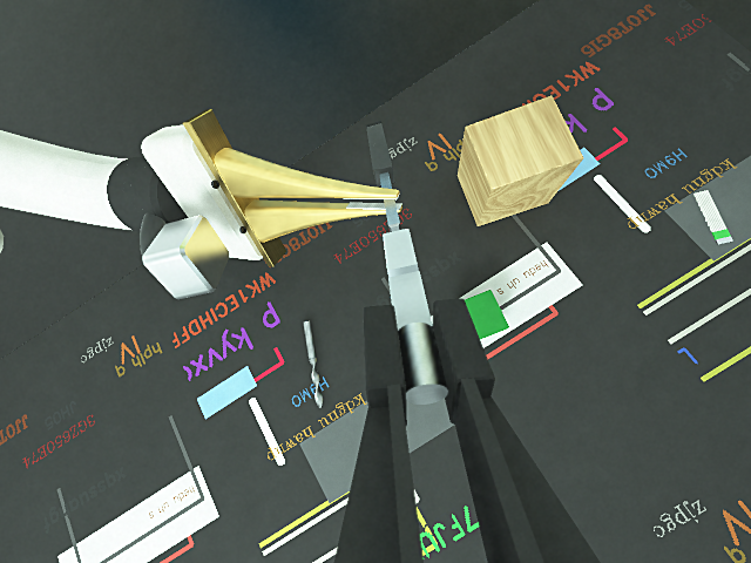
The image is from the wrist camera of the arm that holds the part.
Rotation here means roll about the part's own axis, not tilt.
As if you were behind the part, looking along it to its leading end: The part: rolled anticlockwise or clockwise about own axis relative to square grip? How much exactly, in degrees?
anticlockwise, 9 deg
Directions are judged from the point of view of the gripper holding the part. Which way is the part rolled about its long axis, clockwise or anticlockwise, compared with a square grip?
anticlockwise
